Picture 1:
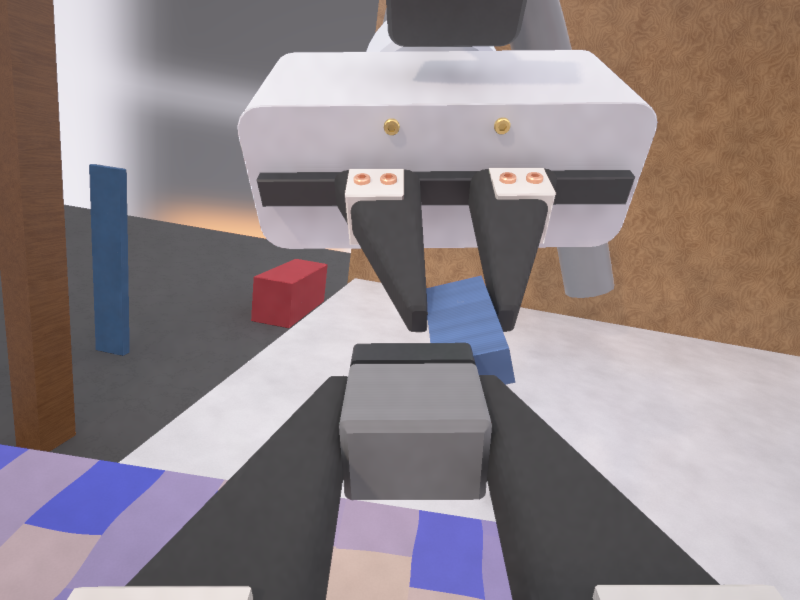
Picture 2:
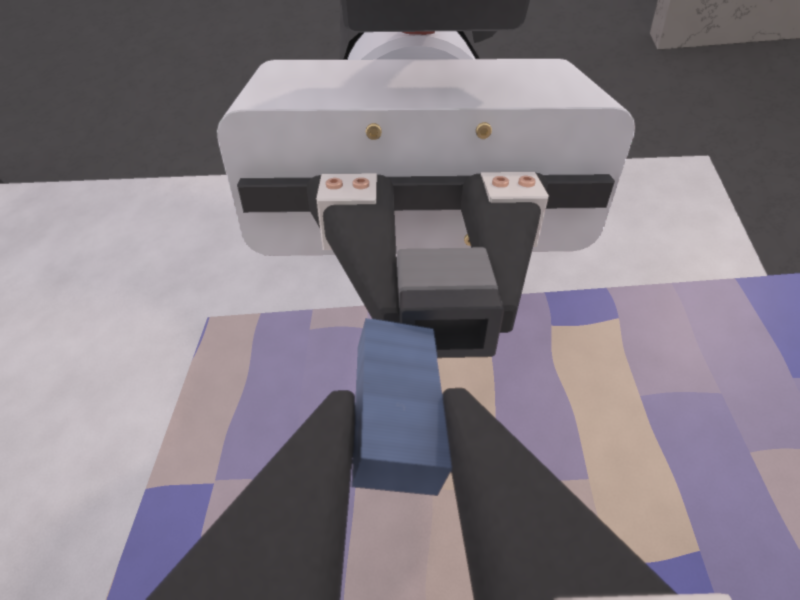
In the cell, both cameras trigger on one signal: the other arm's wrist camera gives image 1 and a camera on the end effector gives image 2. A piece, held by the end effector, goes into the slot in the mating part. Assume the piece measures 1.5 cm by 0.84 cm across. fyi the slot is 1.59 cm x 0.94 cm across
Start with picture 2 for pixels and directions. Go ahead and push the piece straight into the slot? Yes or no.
No. Tilt the piece's rear end 2° away from the camera, pivoting on its tip. Twist it 14° counterclockwise, as seen from its rear end. Move the piece 12.2 mm right and 1.5 mm away from the camera. Then push it straight in.
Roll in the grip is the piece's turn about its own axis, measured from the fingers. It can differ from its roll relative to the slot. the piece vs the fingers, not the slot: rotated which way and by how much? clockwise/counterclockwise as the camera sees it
clockwise, 14°
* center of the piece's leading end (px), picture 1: [474, 373]
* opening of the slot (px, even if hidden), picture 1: [412, 377]
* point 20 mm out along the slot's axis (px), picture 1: [410, 328]
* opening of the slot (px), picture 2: [450, 335]
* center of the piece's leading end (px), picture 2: [394, 337]
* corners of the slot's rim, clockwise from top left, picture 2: [414, 320], [488, 318], [483, 349], [413, 350]
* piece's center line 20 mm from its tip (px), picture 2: [398, 410]
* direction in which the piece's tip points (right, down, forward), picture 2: [-0.04, -0.61, 0.79]
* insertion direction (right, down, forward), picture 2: [-0.03, -0.64, 0.77]
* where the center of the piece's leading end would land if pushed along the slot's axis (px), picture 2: [394, 335]
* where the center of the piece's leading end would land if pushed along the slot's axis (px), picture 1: [475, 375]
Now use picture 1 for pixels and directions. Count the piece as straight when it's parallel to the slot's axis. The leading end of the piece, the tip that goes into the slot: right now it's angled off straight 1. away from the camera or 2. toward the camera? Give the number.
1
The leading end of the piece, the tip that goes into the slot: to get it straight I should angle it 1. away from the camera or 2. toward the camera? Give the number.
2
